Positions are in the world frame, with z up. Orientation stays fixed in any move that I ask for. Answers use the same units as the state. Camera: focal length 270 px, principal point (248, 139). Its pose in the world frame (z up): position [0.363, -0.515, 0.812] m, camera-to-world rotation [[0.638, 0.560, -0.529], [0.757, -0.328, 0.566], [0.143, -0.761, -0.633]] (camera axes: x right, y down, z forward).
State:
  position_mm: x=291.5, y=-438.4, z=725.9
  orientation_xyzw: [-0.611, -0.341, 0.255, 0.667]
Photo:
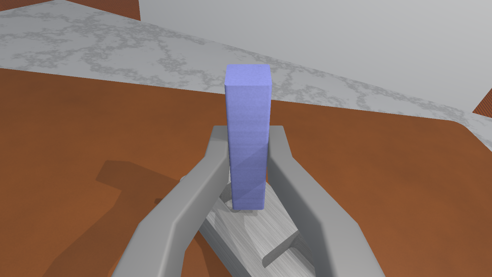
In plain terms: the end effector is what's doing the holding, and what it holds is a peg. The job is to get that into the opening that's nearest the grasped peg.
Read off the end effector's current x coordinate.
291.5 mm
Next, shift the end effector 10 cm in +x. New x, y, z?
x=391.5, y=-438.4, z=725.9
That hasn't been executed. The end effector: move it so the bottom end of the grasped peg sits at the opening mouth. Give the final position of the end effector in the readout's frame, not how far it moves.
x=282.4, y=-439.2, z=719.3
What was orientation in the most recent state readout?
[-0.611, -0.341, 0.255, 0.667]
